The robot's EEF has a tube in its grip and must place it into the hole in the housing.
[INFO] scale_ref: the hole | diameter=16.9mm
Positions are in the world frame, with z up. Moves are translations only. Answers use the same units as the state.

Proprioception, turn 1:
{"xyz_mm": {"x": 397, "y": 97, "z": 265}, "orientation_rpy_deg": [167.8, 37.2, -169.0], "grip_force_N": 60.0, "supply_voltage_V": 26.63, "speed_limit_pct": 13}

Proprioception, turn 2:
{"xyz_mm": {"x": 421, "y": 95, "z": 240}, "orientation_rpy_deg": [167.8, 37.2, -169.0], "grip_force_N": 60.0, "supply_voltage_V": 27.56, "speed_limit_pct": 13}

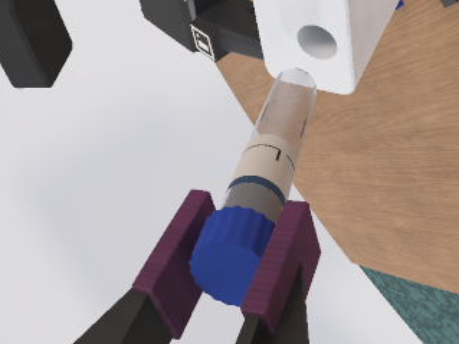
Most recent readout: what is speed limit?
13%
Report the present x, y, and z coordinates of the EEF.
{"x": 421, "y": 95, "z": 240}
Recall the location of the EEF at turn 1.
{"x": 397, "y": 97, "z": 265}
